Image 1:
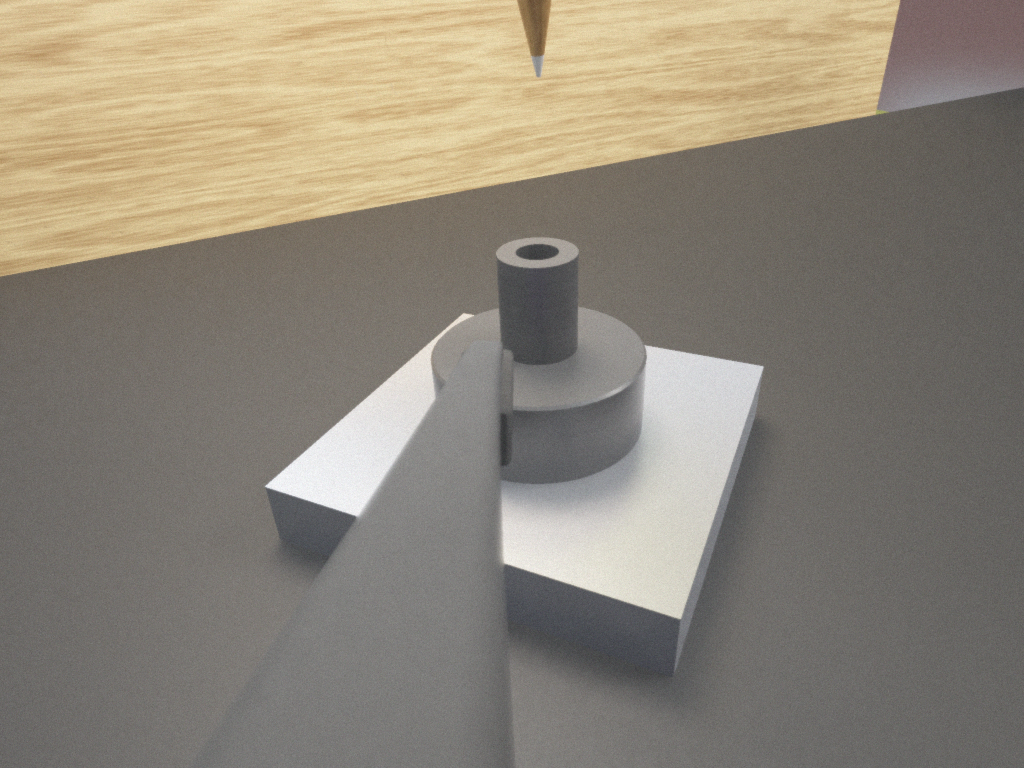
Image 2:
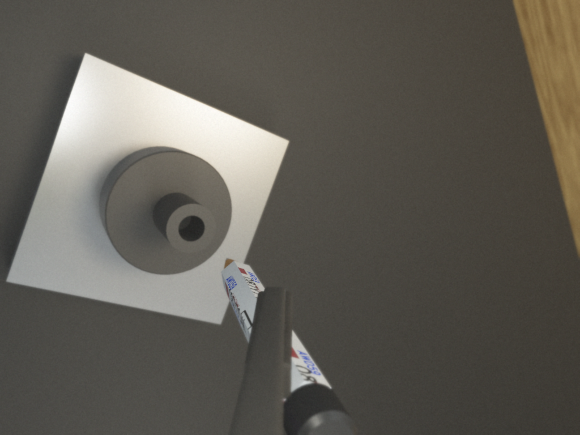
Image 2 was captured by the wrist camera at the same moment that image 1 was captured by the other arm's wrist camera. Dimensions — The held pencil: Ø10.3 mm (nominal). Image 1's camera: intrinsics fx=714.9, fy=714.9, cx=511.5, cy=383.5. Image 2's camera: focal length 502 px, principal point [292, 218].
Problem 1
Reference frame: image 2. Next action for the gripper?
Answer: Tilt the held pencil's tail end 11 degrees to the right and 2 degrees toward the bottom of the picture, pivoting on its leading end. Move the held pencil 1 mm to the left and 1 mm toward the top of the picture. Then guide it straight in.
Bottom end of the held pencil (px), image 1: [538, 76]
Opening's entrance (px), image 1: [537, 251]
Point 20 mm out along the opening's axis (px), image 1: [535, 173]
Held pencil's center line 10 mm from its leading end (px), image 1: [536, 29]
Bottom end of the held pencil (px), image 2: [227, 259]
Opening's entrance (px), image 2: [191, 228]
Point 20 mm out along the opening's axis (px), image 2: [205, 240]
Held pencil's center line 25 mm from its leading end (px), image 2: [239, 281]
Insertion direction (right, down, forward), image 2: [-0.44, -0.21, 0.87]
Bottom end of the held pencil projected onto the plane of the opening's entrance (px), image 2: [194, 231]
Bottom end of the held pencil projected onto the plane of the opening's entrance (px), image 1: [541, 250]

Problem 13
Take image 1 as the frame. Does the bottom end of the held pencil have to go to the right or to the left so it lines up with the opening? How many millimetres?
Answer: Left, 1 mm
